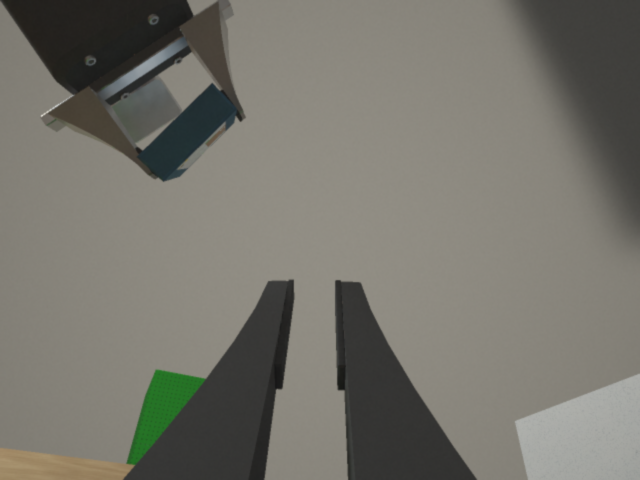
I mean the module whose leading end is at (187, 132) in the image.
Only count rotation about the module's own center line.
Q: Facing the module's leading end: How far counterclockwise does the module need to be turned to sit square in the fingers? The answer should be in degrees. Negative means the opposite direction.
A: -9.8
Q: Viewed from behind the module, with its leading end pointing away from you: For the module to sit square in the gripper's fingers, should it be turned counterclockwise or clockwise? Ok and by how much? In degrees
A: 9.8° counterclockwise
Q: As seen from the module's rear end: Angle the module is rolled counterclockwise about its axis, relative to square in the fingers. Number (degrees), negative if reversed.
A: -9.8
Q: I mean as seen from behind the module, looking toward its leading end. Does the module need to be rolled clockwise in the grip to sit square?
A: no
